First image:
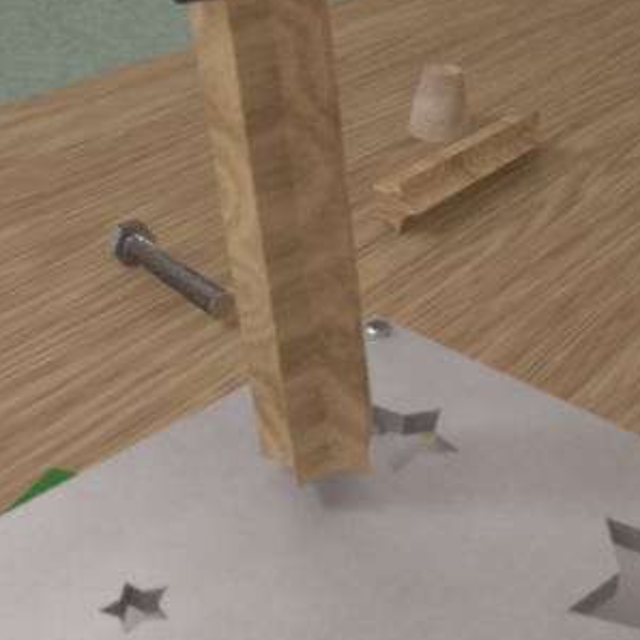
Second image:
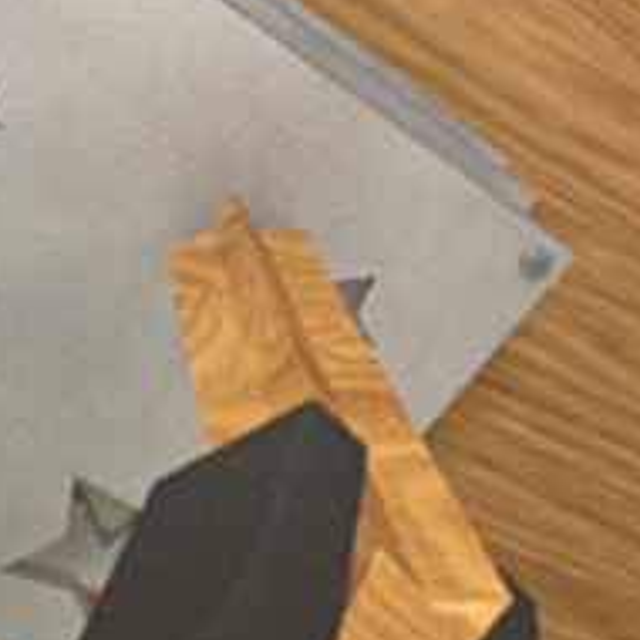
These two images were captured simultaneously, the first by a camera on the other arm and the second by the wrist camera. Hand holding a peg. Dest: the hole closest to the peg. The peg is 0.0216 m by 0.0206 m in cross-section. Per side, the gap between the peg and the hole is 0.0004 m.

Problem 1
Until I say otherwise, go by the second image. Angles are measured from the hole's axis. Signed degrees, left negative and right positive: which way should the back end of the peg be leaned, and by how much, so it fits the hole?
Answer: -5.2°

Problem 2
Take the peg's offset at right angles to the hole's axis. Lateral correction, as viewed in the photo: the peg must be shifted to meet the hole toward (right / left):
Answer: Right

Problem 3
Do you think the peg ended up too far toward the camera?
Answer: Yes

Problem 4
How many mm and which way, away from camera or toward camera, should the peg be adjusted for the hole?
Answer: 15 mm away from the camera.

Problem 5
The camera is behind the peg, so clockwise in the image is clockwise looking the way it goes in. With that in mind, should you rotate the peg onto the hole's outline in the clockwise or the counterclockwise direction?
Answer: Rotate it in the counterclockwise direction.

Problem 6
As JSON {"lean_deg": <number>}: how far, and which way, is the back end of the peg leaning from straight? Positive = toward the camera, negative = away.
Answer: {"lean_deg": 5.8}
